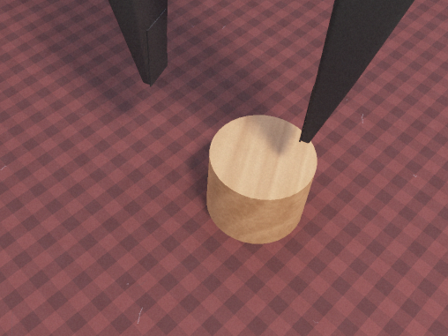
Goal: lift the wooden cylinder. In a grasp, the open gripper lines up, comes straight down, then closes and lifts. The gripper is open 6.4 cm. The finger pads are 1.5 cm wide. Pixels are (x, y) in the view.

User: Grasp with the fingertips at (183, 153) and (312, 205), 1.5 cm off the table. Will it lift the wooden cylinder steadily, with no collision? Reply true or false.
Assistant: true
